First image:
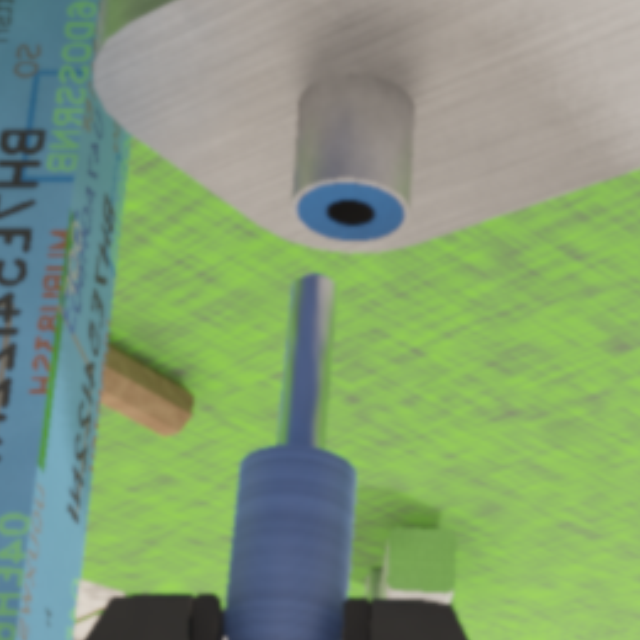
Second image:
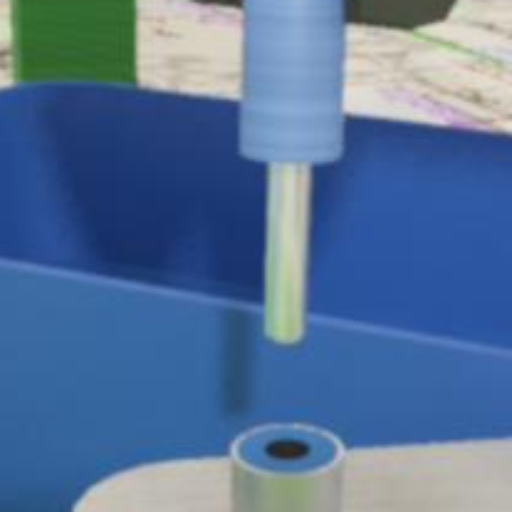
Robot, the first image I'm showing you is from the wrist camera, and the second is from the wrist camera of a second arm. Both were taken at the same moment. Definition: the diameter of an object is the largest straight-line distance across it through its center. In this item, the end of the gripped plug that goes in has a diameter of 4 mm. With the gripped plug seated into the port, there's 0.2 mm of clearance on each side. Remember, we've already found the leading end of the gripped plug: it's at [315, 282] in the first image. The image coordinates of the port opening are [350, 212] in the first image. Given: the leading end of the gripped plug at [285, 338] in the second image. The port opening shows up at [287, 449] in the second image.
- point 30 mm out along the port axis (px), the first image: [332, 525]
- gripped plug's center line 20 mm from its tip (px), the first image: [296, 494]
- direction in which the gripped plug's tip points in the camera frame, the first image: [0.06, -0.91, 0.41]
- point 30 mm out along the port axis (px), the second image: [293, 141]
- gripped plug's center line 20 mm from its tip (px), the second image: [291, 131]
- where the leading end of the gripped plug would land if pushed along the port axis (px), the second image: [283, 428]
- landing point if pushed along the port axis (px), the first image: [321, 186]

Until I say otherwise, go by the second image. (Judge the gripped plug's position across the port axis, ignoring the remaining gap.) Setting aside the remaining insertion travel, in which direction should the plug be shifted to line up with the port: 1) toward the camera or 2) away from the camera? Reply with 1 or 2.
1

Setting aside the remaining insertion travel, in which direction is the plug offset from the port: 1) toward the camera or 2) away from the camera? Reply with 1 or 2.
2

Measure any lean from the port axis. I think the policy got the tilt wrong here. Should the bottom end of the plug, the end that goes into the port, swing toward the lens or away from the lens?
away

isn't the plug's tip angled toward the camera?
yes

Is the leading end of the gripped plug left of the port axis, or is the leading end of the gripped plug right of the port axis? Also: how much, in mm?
0.4 mm left

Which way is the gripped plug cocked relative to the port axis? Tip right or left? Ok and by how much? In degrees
1 degree left

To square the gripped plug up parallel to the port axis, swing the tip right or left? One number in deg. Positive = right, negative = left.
1

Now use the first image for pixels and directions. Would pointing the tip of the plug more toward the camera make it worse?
No

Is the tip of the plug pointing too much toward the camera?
No
